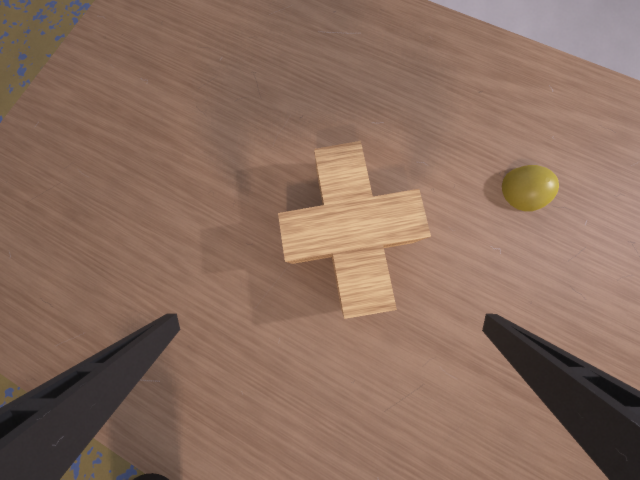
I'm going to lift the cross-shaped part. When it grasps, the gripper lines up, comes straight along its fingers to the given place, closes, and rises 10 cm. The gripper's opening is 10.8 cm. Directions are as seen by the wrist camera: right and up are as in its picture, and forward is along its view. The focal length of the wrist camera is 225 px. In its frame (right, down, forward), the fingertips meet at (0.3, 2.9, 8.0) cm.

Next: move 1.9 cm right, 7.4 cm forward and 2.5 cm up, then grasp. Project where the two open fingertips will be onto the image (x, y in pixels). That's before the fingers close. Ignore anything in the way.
(273, 246) and (432, 245)

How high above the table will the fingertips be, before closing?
0.8 cm

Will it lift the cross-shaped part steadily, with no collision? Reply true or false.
true

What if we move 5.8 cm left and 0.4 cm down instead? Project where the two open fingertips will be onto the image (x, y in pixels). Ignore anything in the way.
(17, 332) and (316, 333)

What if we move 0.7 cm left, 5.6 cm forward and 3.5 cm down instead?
(224, 345) and (403, 346)

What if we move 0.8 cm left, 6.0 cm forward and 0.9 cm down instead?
(225, 301) and (399, 301)
